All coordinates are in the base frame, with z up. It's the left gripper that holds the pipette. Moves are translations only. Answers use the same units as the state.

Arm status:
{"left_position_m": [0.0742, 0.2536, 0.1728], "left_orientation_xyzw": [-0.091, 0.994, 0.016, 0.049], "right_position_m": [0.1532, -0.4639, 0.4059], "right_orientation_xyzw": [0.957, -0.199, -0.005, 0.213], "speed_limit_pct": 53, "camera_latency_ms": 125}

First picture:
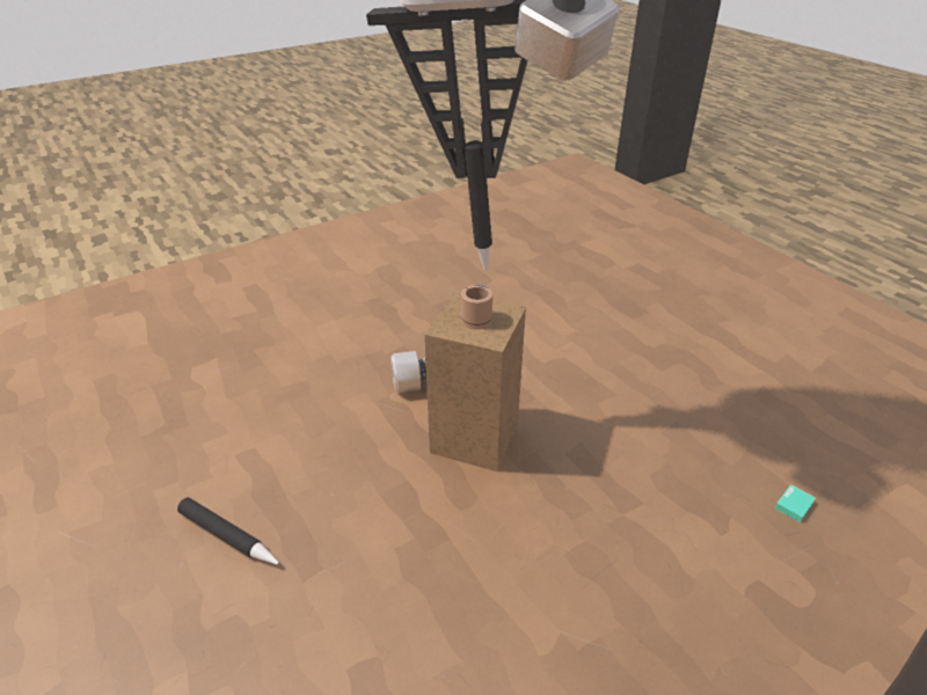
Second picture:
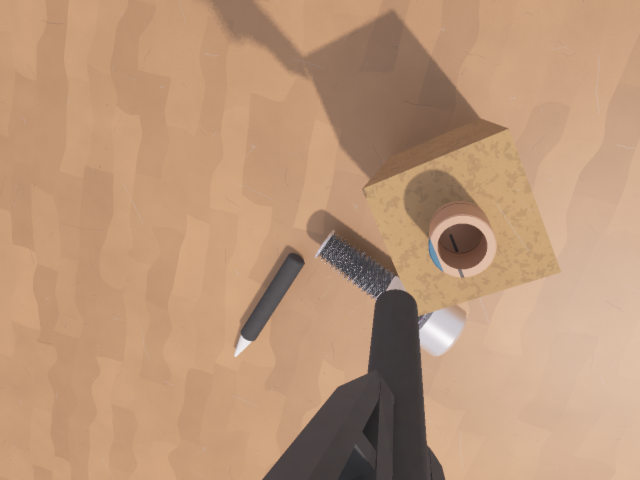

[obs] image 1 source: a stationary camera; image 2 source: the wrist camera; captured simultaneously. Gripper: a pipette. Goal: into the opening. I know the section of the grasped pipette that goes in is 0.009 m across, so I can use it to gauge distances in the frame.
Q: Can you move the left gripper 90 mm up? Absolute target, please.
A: [0.0742, 0.2536, 0.2628]
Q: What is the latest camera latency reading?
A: 125 ms
